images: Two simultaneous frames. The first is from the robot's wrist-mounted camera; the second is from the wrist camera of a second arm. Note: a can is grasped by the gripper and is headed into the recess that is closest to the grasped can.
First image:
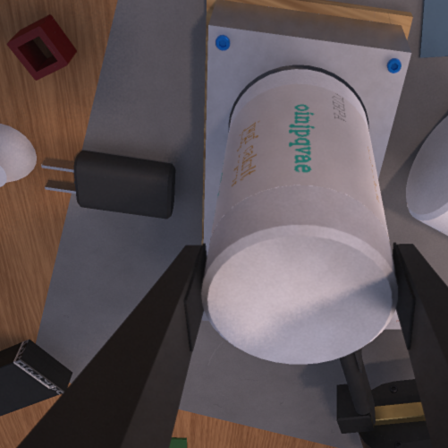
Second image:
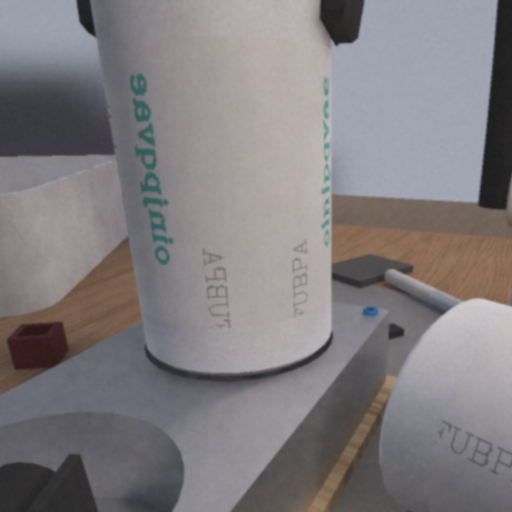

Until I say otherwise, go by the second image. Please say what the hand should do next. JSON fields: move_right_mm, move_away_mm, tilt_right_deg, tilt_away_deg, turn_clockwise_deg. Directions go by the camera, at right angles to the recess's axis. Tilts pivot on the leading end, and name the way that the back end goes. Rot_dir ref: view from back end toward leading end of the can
{"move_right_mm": 0.0, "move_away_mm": 0.1, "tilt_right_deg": 0, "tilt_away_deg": 0, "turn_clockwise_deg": 0}
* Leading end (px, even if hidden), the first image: (299, 133)
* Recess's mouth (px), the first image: (298, 133)
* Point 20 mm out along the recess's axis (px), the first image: (299, 159)
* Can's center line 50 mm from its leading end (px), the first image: (299, 205)
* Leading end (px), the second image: (241, 335)
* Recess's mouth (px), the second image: (241, 336)
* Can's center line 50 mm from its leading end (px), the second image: (228, 172)
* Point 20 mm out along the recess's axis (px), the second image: (236, 276)
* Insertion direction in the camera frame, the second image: [0.01, 0.91, 0.41]
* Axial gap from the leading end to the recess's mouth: 0.2 mm
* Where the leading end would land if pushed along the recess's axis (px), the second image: (241, 336)
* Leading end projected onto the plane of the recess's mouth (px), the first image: (299, 133)

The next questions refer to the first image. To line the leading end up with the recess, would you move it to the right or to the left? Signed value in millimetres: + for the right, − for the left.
-0.1
